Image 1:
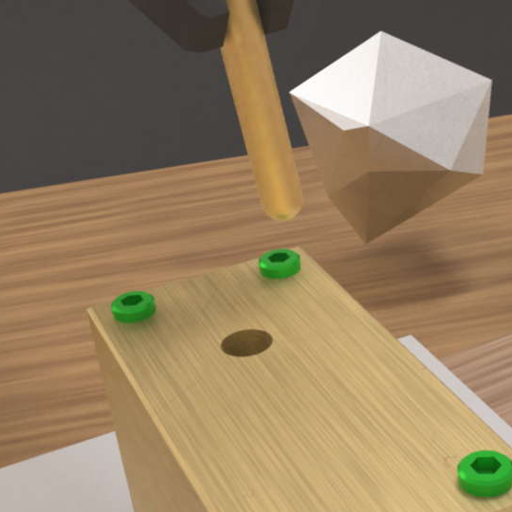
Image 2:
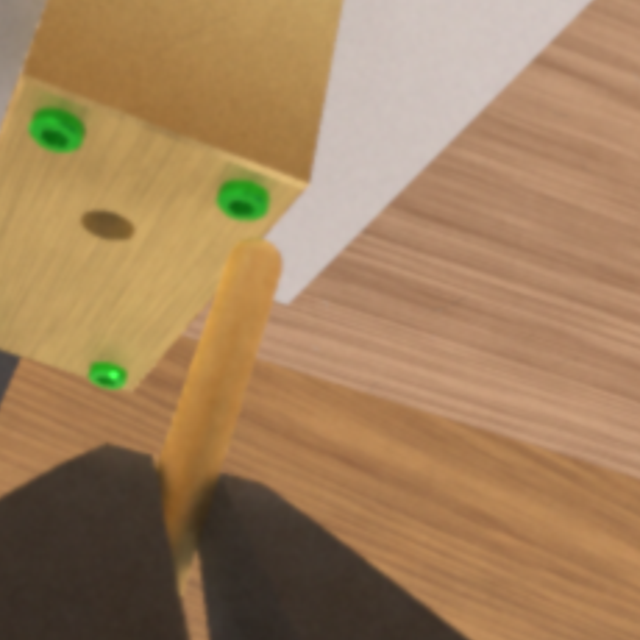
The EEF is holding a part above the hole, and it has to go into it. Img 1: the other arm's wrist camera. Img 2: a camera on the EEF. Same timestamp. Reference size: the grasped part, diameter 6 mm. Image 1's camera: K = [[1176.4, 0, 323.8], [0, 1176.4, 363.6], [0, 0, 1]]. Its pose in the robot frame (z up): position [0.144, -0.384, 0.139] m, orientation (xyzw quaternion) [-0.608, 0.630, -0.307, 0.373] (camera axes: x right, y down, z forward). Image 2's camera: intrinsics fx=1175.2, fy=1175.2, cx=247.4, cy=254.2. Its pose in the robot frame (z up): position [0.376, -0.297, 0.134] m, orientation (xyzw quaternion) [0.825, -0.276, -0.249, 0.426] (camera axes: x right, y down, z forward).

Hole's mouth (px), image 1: (246, 342)
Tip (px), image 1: (286, 217)
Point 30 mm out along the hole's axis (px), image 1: (212, 120)
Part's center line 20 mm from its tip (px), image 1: (252, 84)
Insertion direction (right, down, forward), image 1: [0.10, 0.84, 0.53]
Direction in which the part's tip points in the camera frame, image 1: [0.20, 0.82, 0.54]
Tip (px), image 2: (262, 243)
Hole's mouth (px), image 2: (107, 225)
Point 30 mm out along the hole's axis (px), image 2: (41, 456)
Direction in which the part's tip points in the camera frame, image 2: [0.26, -0.79, 0.56]
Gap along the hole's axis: 6.5 mm
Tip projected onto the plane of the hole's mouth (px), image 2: (271, 194)
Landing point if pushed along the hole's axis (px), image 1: (291, 258)

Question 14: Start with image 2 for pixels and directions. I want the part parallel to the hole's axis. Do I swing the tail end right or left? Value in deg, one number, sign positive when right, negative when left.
5.6

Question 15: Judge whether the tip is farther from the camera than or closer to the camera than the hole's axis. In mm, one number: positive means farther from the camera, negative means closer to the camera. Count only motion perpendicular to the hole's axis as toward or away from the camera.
-15.1

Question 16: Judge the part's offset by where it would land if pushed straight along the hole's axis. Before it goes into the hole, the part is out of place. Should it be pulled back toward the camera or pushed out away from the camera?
Pushed out

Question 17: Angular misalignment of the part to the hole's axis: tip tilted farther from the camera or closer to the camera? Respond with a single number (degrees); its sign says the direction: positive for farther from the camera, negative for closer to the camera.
3.0

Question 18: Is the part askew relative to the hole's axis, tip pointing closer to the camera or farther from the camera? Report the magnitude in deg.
3.0° farther

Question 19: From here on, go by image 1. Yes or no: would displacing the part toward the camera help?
Yes

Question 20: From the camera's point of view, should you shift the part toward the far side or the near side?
The near side
